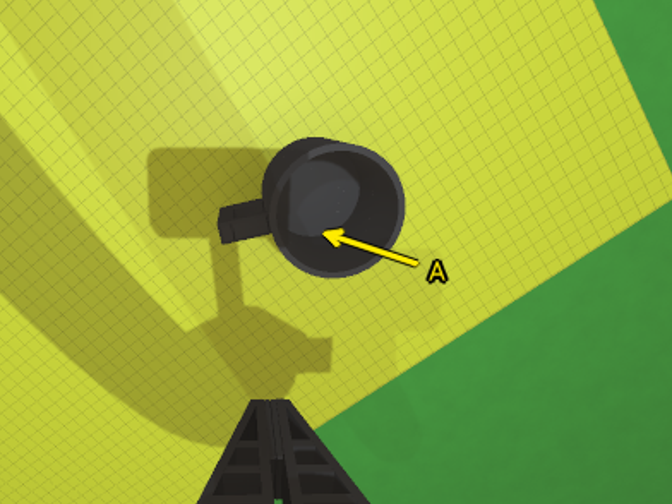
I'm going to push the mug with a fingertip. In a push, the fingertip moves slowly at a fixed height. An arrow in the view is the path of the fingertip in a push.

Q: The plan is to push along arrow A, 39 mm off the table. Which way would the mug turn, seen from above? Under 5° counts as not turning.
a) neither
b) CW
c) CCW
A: b
